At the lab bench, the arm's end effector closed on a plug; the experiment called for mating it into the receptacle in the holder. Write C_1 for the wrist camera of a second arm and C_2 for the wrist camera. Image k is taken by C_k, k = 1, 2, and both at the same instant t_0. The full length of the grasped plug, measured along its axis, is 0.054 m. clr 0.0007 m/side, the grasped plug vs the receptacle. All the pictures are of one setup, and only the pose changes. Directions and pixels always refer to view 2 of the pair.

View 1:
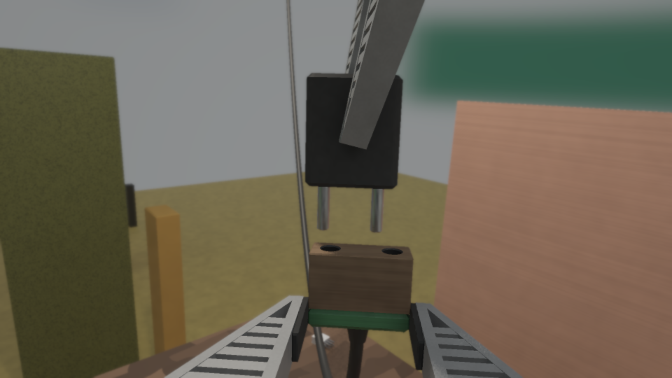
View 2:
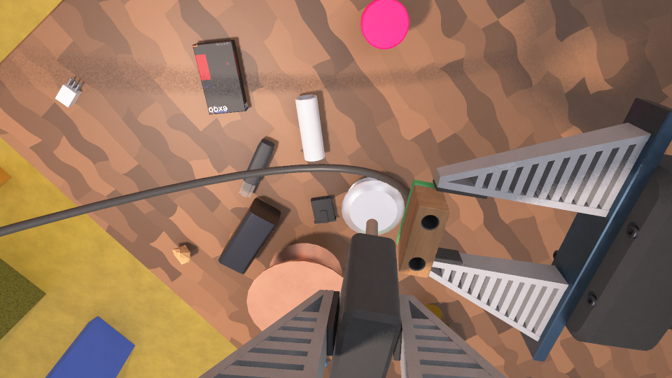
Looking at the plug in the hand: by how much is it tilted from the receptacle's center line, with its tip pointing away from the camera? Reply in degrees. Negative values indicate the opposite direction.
0.0

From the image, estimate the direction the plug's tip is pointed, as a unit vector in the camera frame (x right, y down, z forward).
[0.08, -0.44, 0.89]

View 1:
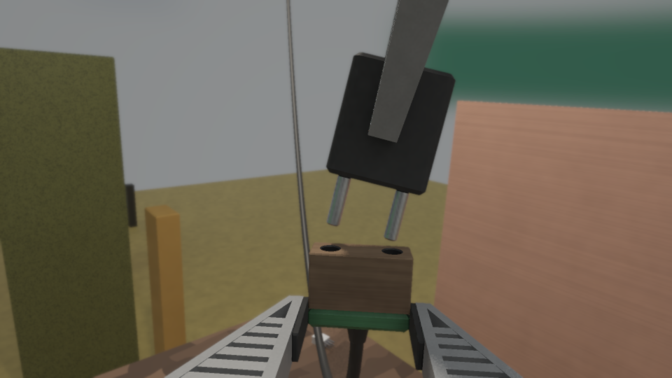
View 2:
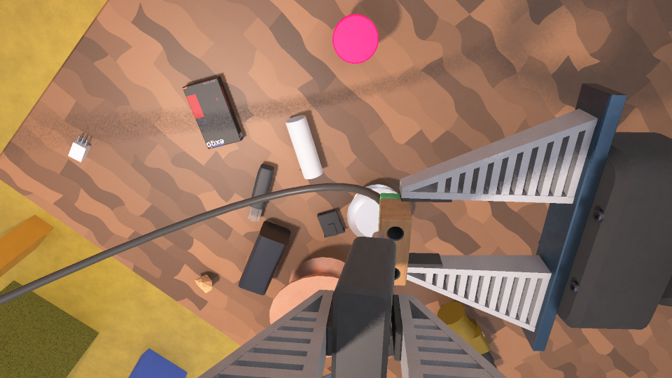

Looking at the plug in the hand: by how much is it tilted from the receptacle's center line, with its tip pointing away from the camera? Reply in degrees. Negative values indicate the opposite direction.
+12.4

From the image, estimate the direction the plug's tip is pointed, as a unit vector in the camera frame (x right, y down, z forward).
[0.17, -0.24, 0.96]

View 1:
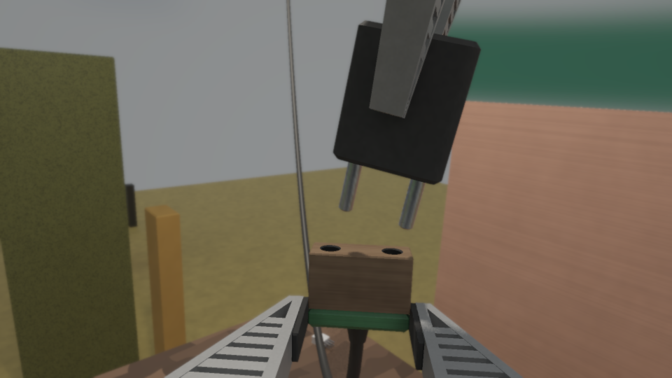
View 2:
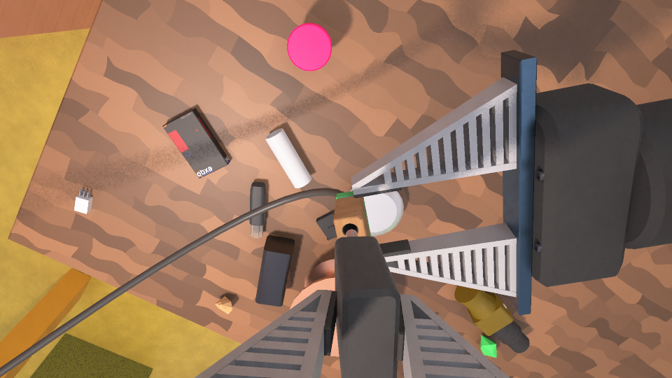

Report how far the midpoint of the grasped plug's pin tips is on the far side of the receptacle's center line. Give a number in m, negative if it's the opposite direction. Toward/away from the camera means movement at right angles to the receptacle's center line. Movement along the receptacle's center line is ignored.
-0.0035

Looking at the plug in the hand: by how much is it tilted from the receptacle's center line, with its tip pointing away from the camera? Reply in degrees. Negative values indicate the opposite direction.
+11.9

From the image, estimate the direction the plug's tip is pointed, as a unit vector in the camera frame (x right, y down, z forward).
[-0.07, -0.27, 0.96]

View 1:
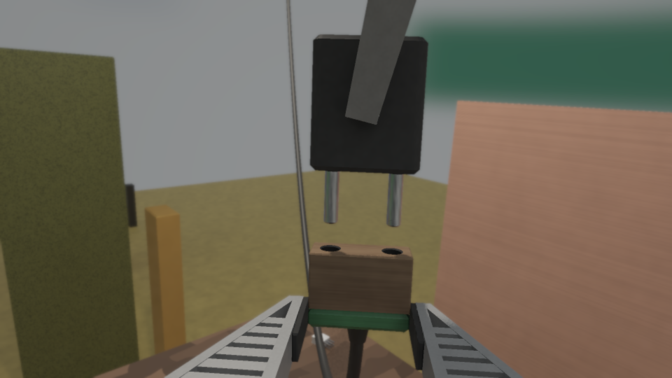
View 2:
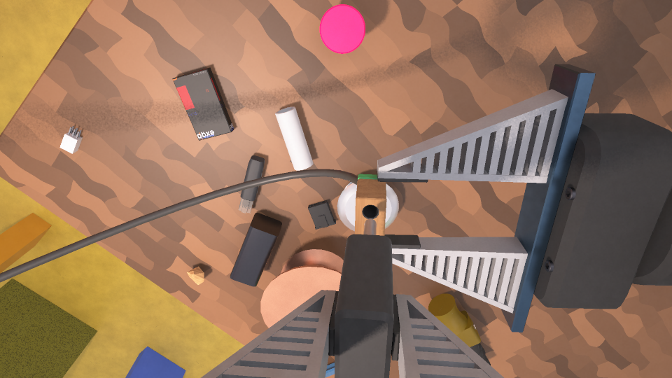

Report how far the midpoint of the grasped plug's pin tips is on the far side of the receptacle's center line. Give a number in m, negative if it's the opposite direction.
+0.0001

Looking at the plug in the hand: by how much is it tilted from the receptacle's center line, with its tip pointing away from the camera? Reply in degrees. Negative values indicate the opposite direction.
+0.3

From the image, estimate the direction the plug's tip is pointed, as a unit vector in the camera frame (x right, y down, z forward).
[0.10, -0.44, 0.89]

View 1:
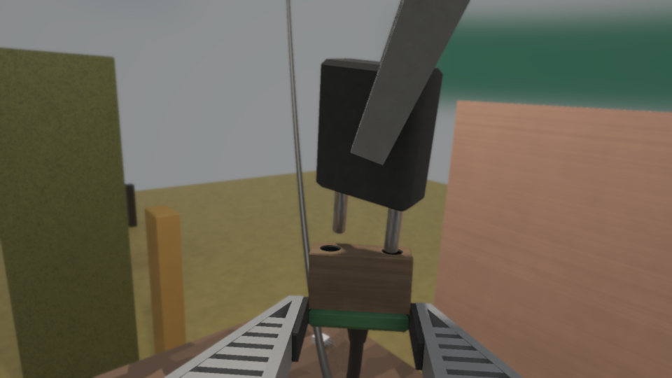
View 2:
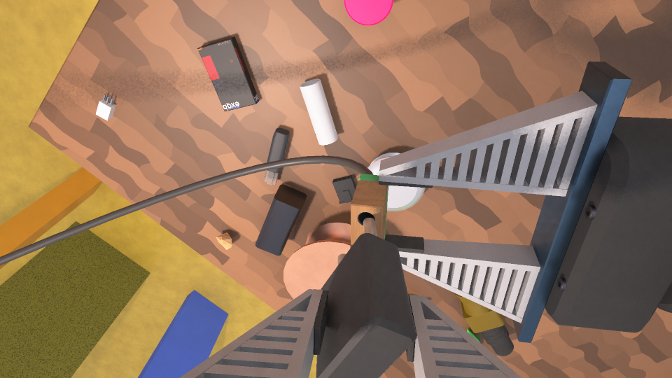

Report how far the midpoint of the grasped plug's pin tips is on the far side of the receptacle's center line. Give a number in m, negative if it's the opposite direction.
-0.0001

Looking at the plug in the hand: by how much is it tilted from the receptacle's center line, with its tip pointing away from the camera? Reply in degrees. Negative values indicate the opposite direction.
+4.7

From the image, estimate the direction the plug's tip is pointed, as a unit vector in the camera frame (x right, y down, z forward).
[-0.01, -0.50, 0.87]

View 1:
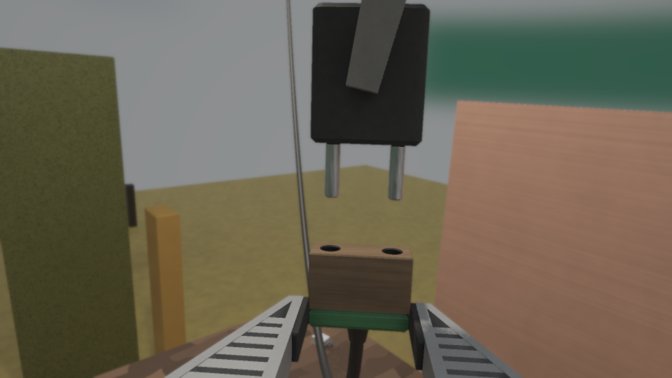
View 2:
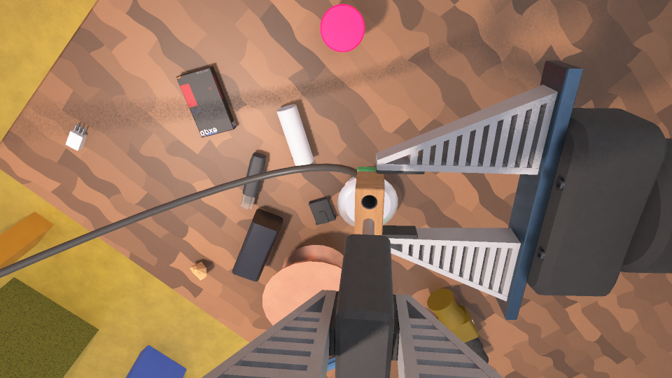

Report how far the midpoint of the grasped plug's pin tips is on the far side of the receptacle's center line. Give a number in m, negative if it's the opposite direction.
0.0000

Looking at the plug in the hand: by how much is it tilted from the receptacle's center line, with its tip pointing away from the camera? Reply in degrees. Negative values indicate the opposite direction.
0.0

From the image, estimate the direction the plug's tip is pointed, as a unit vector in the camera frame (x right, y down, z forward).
[0.08, -0.44, 0.89]
